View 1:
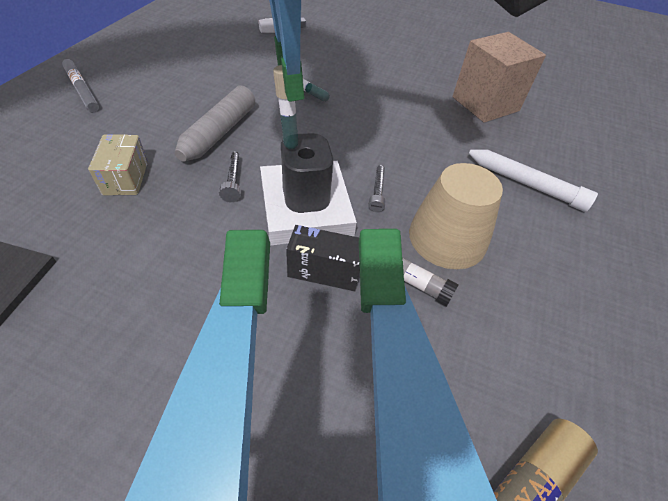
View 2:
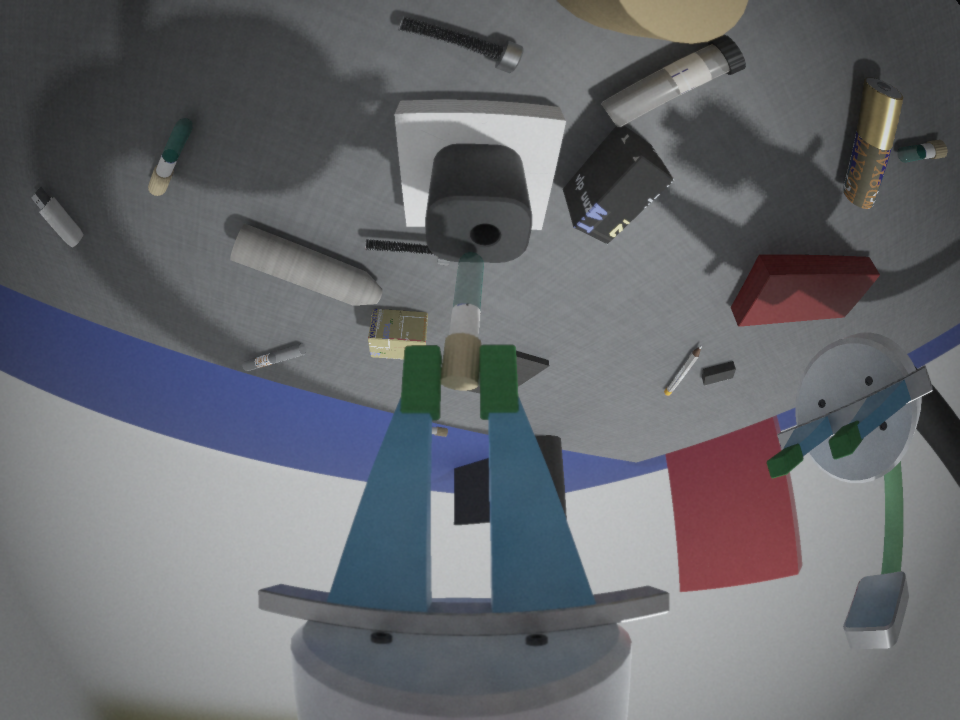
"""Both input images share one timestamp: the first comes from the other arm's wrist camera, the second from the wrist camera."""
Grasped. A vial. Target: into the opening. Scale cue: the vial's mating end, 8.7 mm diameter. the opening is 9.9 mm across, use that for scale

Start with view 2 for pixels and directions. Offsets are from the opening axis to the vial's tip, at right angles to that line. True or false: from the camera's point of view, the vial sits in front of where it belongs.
False
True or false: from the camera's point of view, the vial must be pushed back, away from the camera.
False
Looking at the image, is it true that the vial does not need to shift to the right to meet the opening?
No
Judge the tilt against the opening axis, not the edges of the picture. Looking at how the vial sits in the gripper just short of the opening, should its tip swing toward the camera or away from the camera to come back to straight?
Its tip should swing 3° away from the camera.
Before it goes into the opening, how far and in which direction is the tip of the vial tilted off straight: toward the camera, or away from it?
3° toward the camera
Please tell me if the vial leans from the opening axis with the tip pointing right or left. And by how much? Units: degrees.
Right, 5°
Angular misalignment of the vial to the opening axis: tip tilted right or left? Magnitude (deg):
Right, 5°
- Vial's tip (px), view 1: [291, 147]
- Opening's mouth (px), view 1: [306, 152]
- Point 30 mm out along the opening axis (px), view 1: [306, 108]
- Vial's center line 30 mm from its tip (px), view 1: [286, 101]
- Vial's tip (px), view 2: [472, 255]
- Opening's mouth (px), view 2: [484, 235]
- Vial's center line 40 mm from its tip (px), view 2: [461, 359]
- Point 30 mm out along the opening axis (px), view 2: [487, 307]
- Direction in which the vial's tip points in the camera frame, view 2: [0.07, -0.90, 0.42]
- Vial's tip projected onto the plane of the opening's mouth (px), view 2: [472, 252]
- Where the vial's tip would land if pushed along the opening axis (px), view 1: [291, 149]
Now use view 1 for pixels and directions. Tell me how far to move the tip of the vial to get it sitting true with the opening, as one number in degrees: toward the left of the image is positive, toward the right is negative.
4°
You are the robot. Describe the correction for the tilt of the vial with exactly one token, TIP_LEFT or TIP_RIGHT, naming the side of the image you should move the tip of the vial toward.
TIP_LEFT
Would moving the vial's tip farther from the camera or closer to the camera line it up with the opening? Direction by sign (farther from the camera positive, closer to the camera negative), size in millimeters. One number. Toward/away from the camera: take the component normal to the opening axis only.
-2.7
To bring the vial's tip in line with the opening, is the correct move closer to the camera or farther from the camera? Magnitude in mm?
Closer, 2.7 mm
